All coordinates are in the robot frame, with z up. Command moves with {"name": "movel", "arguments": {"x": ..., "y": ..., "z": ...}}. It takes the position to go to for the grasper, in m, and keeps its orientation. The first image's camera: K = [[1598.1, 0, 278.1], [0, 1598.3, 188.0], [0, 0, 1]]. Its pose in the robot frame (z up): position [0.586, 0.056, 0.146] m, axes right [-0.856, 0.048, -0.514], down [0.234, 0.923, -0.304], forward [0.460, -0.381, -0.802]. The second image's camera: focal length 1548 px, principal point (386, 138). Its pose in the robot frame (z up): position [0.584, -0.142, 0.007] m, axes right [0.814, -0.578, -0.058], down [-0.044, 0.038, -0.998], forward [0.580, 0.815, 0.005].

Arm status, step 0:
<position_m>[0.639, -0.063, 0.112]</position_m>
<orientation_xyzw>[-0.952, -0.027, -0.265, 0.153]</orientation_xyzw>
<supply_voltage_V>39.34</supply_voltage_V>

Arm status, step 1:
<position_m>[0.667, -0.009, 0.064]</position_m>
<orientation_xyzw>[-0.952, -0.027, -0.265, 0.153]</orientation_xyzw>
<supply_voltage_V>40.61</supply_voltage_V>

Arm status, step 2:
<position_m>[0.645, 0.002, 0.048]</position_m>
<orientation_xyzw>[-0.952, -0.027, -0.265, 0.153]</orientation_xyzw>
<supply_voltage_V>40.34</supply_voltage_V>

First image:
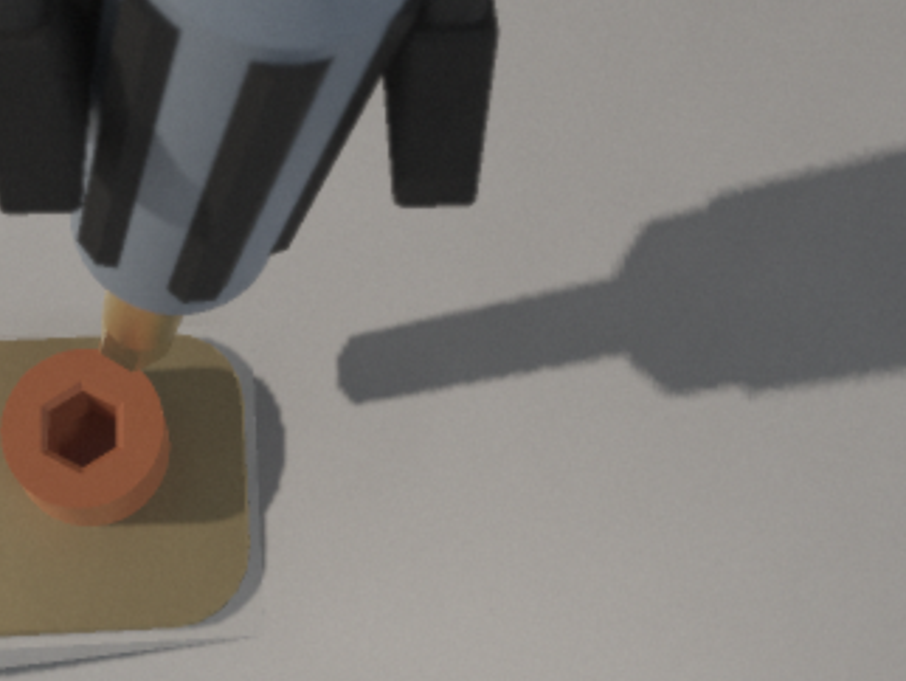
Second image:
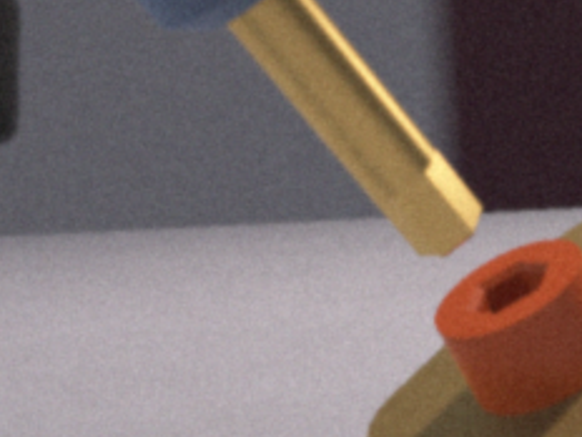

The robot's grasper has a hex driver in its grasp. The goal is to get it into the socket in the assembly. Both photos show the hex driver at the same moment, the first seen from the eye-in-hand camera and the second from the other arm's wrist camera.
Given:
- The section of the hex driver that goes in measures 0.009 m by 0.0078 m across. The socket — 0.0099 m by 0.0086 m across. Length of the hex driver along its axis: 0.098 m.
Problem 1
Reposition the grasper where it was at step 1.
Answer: {"name": "movel", "arguments": {"x": 0.667, "y": -0.009, "z": 0.064}}

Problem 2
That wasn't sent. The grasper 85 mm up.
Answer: {"name": "movel", "arguments": {"x": 0.645, "y": 0.002, "z": 0.133}}
